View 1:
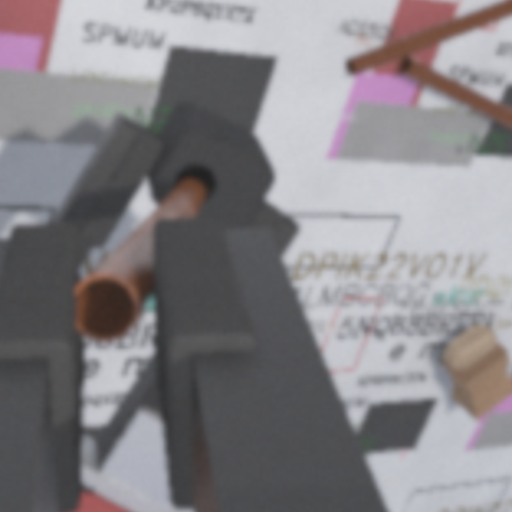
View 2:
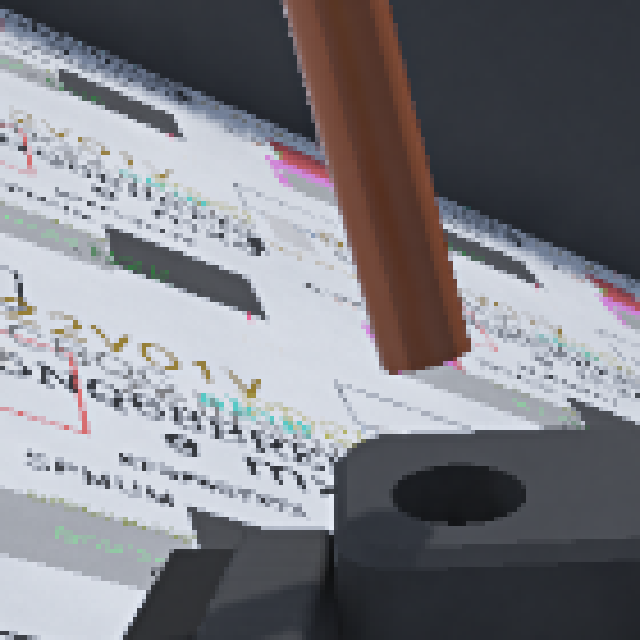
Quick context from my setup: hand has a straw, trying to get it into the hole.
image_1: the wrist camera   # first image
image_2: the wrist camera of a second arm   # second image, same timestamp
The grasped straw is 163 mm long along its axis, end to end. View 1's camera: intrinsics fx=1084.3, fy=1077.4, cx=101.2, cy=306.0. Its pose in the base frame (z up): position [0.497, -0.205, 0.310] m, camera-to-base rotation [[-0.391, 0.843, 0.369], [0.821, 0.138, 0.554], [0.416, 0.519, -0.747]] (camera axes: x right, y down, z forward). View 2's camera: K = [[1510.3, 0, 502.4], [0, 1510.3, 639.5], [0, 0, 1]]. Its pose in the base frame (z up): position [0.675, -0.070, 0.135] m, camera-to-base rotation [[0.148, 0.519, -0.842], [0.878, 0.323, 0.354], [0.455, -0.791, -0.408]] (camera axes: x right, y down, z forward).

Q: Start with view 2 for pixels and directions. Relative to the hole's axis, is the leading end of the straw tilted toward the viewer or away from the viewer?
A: Toward
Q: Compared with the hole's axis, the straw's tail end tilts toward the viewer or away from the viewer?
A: Away
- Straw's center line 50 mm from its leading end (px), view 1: (177, 211)
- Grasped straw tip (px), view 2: (426, 358)
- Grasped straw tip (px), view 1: (190, 193)
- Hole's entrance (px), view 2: (458, 493)
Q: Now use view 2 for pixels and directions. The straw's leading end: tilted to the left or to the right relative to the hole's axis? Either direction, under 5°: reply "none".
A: Right
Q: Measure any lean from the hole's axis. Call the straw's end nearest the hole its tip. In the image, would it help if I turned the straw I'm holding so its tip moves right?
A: No
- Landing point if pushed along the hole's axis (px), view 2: (430, 494)
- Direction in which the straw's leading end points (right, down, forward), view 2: [0.23, 0.89, 0.40]
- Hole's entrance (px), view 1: (195, 184)
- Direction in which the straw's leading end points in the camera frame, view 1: [0.13, -0.18, 0.98]
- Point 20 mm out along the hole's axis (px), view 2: (455, 252)
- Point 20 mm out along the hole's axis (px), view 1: (200, 208)
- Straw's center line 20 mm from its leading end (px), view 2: (358, 91)
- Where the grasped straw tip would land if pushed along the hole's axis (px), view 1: (187, 180)
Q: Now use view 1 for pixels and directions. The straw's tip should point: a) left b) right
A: a
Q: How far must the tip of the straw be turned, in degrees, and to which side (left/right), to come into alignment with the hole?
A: 3.8 degrees, left
